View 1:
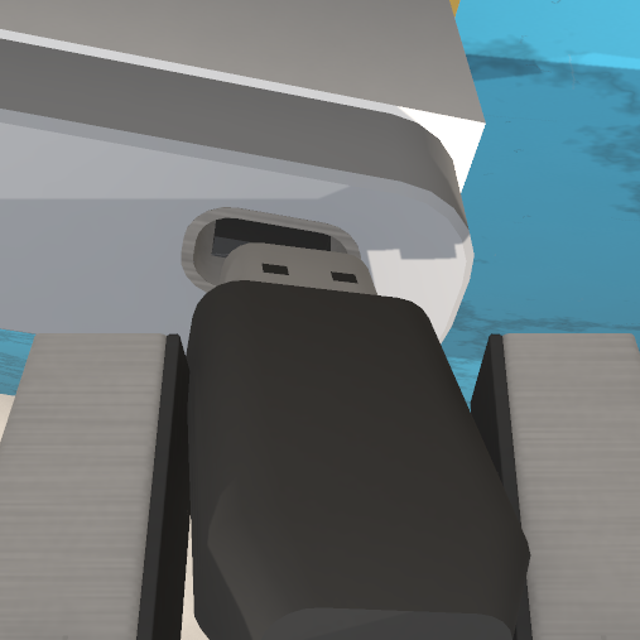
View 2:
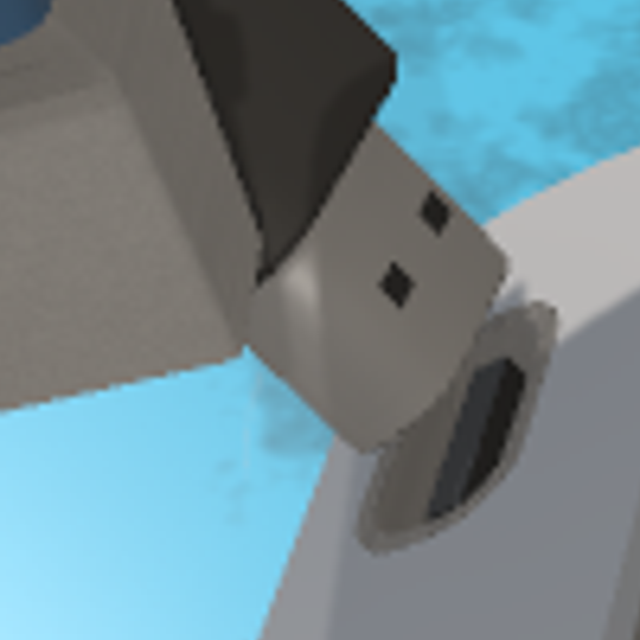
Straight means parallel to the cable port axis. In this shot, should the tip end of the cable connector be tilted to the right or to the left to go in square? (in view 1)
It should be tilted to the right.

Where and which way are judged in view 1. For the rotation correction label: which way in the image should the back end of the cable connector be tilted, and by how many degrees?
Left, 6.8°

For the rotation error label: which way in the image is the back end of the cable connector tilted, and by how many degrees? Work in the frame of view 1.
Right, 6.8°

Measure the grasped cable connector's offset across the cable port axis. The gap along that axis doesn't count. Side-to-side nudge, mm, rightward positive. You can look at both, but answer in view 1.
-2.4 mm

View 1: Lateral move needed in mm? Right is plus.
-2.4 mm

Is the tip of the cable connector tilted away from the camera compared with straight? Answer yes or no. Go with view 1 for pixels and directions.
yes

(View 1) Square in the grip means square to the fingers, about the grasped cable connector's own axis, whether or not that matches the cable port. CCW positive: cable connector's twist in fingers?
-12.3°

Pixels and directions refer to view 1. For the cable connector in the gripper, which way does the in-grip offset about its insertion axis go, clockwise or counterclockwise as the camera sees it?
clockwise

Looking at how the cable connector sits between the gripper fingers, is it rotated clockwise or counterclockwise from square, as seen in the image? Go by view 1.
Clockwise
